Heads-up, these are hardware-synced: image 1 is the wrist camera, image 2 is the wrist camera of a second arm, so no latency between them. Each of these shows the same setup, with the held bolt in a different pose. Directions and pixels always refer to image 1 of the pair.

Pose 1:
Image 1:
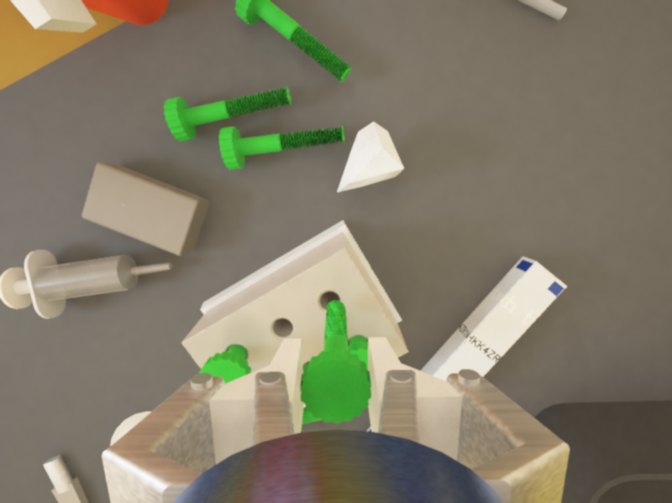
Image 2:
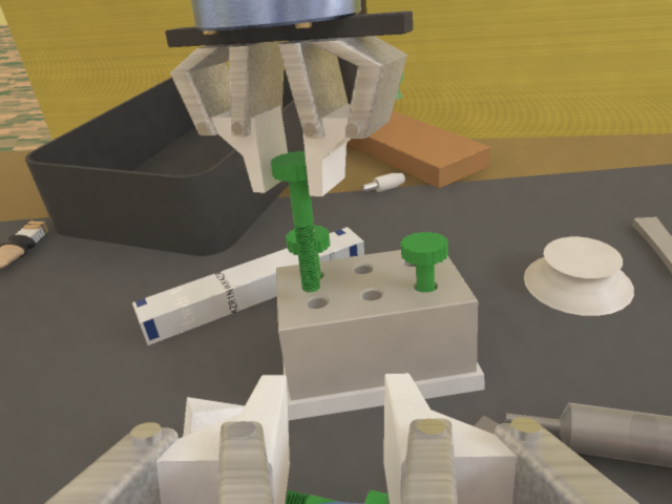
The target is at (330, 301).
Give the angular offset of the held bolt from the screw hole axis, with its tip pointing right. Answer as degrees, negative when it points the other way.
0.5
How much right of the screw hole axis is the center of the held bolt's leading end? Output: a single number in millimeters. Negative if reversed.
2.4

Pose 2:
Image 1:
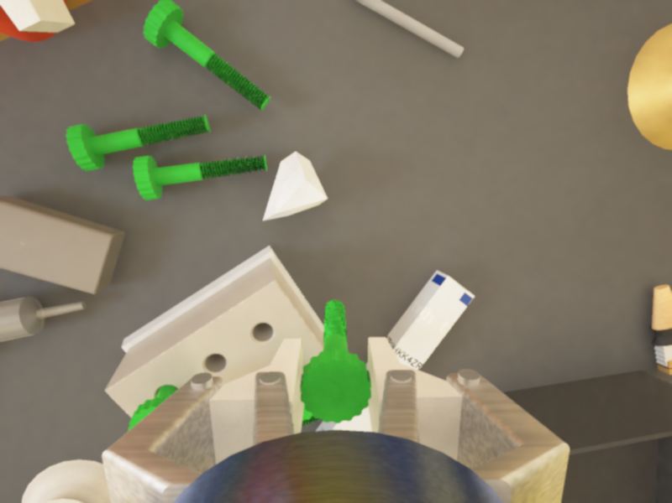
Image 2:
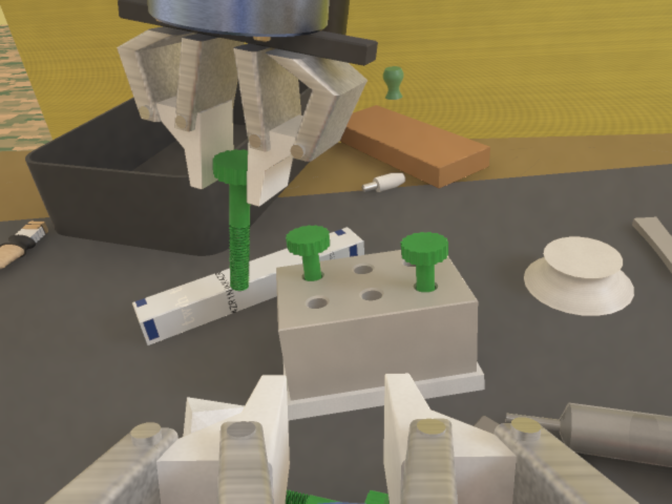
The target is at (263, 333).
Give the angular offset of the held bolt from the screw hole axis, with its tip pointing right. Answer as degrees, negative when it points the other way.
11.6
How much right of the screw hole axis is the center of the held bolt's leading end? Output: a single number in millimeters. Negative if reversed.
30.5

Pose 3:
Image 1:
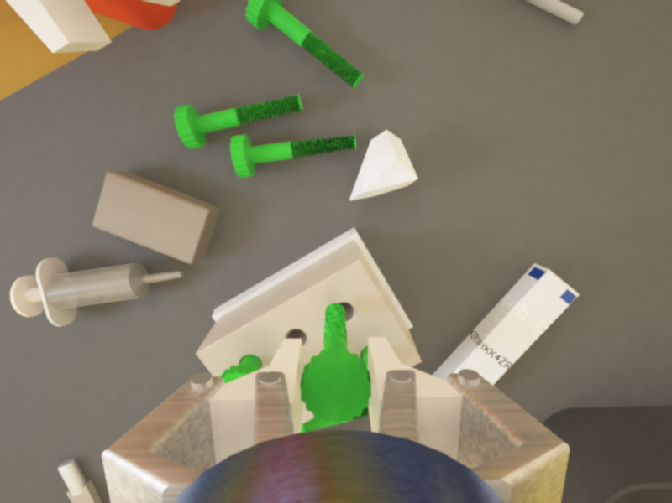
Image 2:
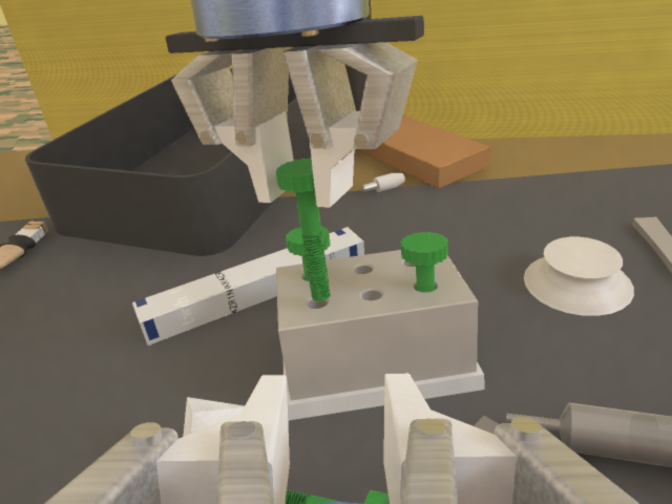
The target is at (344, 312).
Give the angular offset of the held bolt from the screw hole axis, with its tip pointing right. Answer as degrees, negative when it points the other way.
0.0
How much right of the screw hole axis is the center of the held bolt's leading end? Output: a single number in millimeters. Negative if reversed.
-3.7

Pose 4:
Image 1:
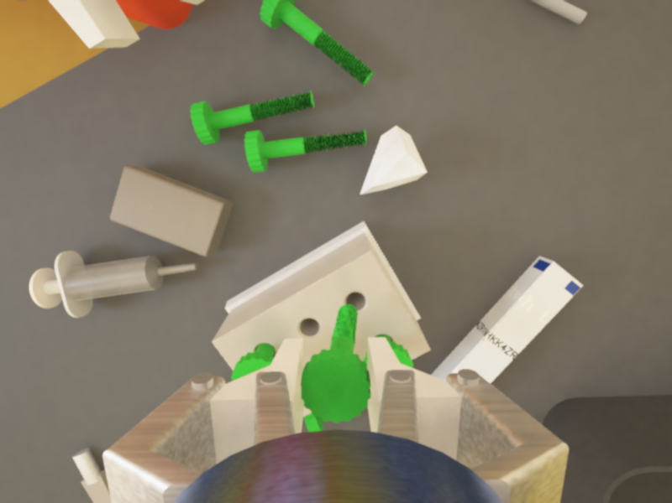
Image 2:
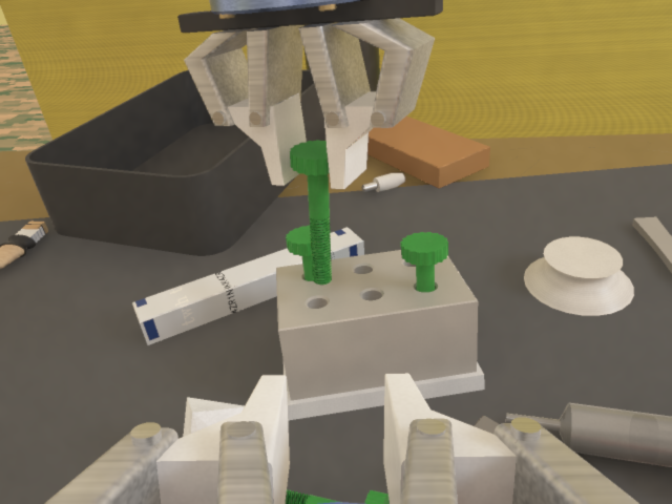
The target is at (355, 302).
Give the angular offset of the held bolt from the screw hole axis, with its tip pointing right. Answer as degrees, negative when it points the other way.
5.4
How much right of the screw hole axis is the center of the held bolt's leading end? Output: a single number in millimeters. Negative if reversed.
-3.8

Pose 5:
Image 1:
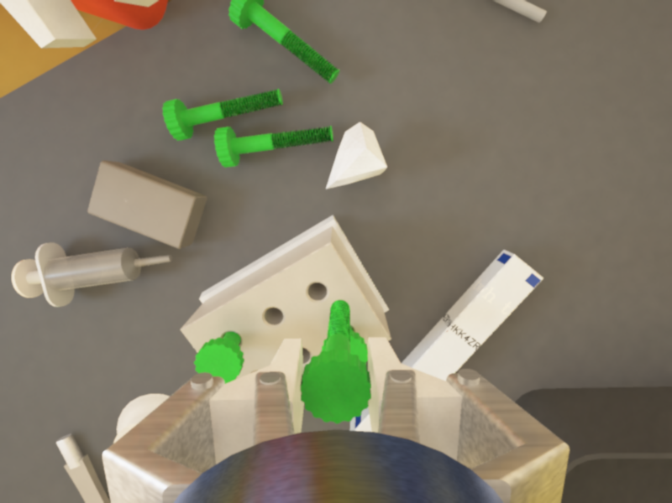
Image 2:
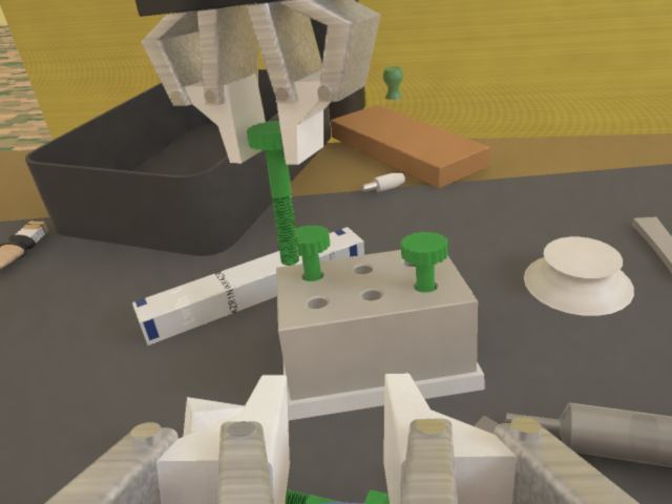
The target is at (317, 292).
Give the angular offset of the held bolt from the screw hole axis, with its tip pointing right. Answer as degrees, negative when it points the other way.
1.3
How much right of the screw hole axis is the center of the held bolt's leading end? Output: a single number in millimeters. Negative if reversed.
10.0

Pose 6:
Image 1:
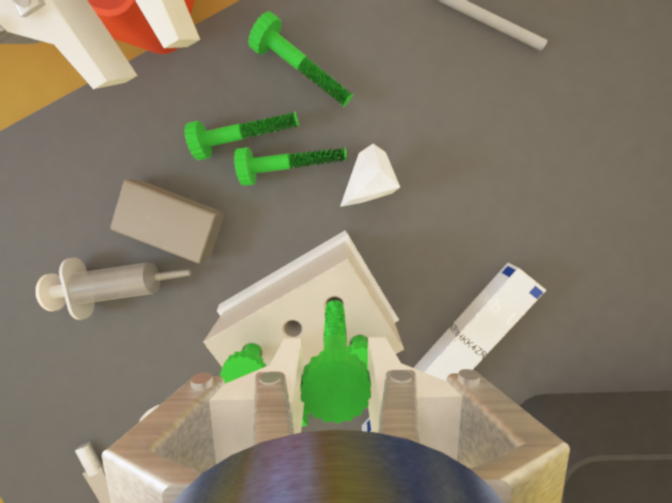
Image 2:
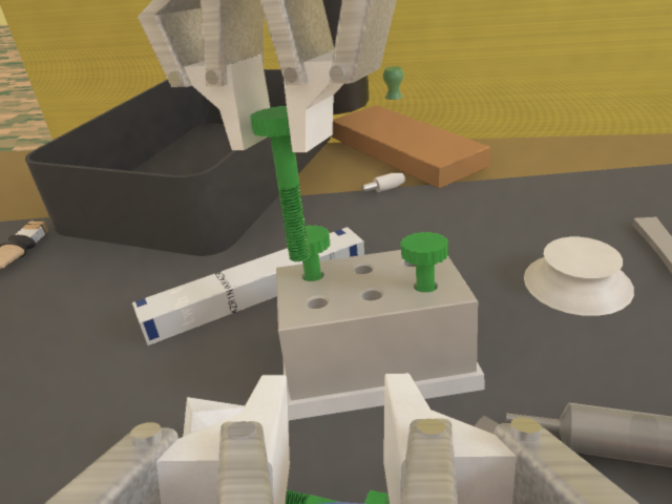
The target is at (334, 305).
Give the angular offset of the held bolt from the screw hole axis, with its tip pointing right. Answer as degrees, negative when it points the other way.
0.0
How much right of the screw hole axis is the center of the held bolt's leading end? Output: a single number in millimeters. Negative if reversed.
0.0
